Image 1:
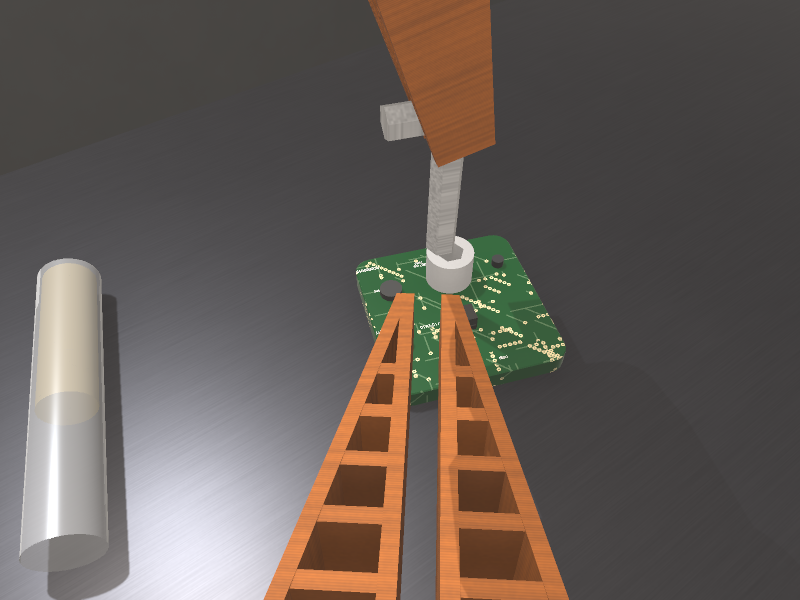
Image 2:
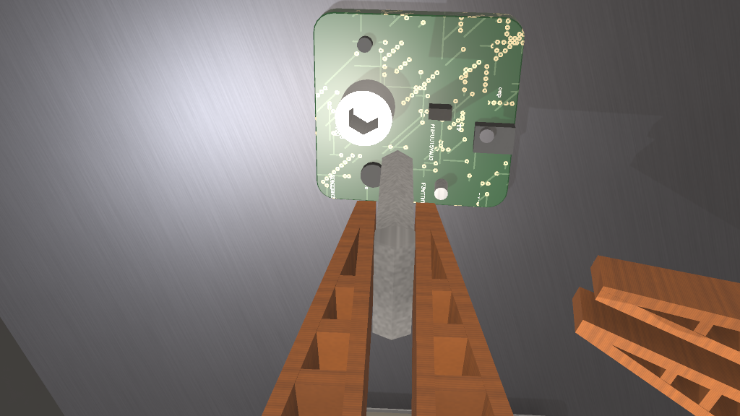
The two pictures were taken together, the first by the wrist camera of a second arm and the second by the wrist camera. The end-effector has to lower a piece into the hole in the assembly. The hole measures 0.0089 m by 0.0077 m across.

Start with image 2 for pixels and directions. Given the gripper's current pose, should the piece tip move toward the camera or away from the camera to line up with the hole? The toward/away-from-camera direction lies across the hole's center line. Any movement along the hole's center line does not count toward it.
Toward
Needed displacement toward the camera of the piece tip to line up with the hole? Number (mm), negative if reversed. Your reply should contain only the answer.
4.6
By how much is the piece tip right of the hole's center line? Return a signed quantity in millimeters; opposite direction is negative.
11.4
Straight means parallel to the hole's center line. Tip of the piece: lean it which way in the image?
Right
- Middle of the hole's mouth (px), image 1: [450, 251]
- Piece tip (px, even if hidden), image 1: [440, 246]
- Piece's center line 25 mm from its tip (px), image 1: [445, 179]
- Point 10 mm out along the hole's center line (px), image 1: [452, 228]
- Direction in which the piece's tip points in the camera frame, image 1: [0.00, 0.61, 0.79]
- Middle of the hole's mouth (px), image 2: [363, 118]
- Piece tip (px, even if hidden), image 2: [397, 165]
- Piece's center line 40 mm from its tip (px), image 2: [394, 242]
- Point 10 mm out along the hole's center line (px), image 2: [358, 131]
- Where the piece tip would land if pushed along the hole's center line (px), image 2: [400, 146]
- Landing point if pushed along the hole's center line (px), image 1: [438, 278]
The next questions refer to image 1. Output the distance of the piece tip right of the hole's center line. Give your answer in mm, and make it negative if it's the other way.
-3.1
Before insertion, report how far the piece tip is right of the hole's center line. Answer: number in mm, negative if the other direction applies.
-3.1
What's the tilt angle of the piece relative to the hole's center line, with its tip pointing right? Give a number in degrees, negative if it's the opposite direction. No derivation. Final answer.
-1
